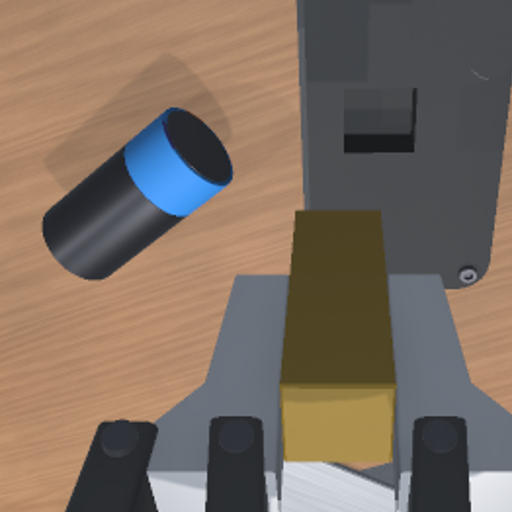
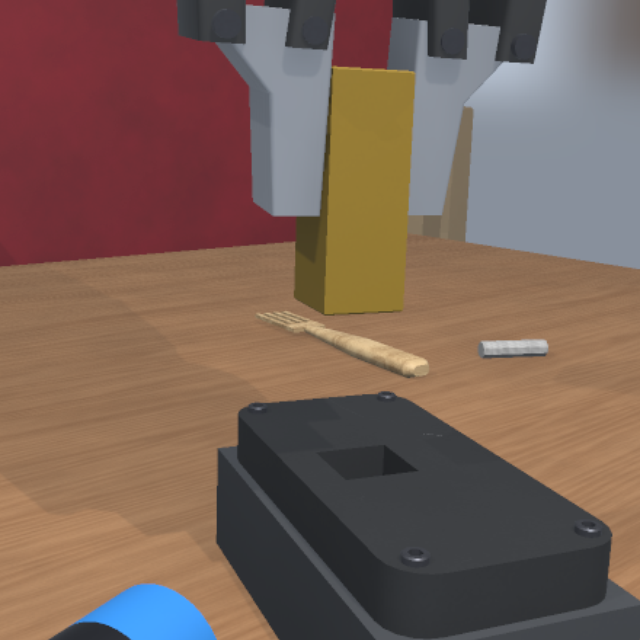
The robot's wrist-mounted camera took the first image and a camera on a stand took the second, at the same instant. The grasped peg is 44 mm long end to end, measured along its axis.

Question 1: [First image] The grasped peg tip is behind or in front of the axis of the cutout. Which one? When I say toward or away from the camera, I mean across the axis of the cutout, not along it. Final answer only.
Behind
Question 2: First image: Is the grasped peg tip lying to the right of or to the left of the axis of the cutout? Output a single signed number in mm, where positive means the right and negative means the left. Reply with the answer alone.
-10.1
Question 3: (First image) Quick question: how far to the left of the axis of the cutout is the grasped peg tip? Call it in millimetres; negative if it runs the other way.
10.1
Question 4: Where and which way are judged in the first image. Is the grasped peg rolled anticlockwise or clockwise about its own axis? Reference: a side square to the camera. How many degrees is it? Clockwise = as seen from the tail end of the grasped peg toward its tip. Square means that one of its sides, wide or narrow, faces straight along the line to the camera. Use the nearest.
0°
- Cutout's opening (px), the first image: [380, 121]
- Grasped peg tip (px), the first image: [338, 243]
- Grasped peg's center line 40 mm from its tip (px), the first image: [338, 404]
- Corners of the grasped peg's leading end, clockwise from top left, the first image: [295, 209], [380, 209], [378, 276], [298, 276]
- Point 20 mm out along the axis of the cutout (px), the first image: [384, 164]
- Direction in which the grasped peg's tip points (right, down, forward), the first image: [0.00, -0.51, 0.86]
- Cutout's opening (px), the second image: [366, 461]
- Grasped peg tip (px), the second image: [347, 305]
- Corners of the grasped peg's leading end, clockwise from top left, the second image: [293, 299], [368, 296], [403, 312], [324, 316]
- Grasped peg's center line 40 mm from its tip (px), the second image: [355, 92]
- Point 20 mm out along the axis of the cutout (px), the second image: [370, 369]
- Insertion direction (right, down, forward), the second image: [-0.04, 0.98, 0.19]
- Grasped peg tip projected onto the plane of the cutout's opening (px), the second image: [340, 481]
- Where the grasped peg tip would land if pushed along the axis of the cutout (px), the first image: [338, 154]
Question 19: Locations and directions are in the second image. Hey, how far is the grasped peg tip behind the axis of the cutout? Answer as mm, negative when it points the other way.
-11.8
